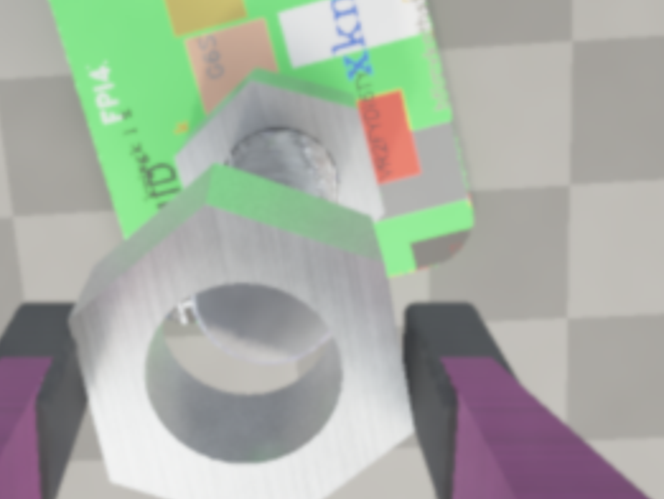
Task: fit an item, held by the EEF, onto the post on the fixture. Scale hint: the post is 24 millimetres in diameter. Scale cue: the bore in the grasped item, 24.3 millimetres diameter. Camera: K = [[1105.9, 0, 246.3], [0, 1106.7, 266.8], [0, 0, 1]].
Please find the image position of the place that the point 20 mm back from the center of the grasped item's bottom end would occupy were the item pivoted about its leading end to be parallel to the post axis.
(238, 371)

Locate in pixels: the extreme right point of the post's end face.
(340, 303)

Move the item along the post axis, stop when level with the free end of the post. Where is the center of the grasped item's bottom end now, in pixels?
(250, 292)

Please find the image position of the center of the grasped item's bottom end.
(247, 314)

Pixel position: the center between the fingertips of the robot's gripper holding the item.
(246, 348)

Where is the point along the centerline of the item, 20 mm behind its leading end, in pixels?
(243, 375)

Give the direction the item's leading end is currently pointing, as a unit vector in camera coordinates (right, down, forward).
[0.02, -0.33, 0.94]

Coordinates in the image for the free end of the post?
(267, 293)

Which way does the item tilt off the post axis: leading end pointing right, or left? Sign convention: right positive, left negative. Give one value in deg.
-2

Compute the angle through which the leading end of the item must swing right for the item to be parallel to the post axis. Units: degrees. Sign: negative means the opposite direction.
2

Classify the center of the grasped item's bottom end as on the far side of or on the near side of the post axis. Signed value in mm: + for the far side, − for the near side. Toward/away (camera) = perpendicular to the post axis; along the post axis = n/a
0

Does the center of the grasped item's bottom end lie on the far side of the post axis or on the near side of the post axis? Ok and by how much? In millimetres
0 mm

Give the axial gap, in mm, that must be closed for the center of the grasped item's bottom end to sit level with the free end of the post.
9 mm

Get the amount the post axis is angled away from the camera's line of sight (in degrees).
19°

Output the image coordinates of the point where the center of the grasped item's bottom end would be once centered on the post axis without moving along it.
(264, 315)
